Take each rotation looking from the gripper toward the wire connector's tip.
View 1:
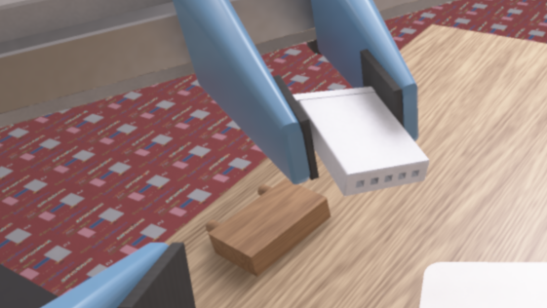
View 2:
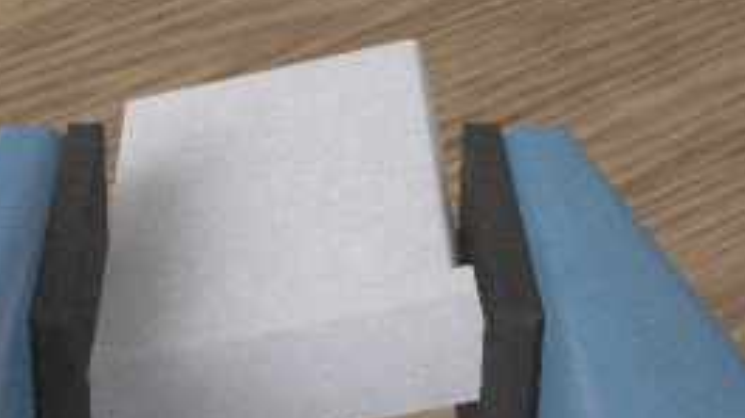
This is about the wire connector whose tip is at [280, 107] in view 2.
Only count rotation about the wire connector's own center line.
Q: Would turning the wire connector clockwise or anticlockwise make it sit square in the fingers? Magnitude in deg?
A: Clockwise, 14°
